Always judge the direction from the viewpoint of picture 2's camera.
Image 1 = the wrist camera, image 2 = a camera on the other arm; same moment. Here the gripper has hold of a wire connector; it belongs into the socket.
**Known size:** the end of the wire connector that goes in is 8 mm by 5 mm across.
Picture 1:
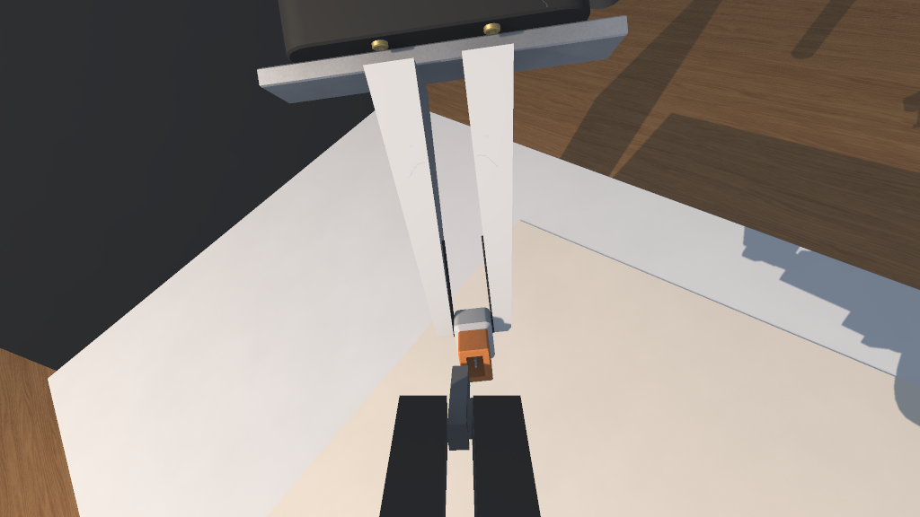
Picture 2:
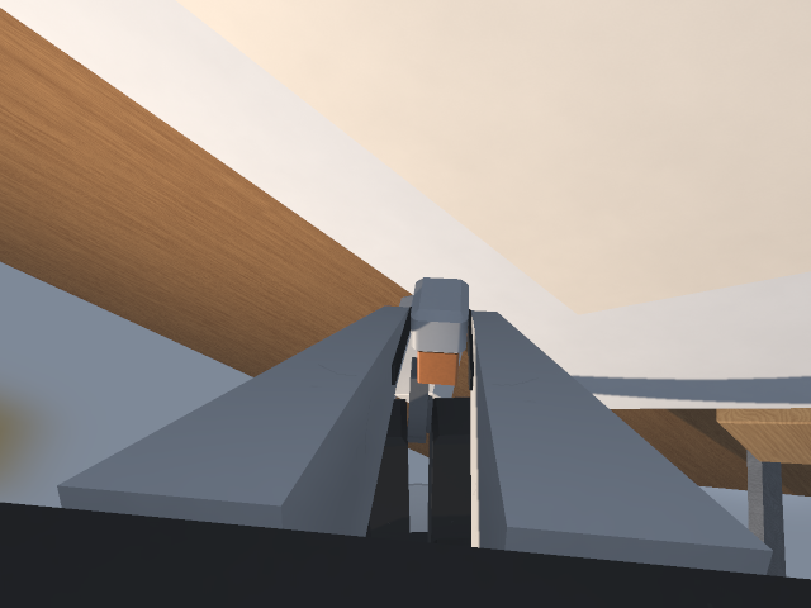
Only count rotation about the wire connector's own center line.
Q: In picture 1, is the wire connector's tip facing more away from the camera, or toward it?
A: Away
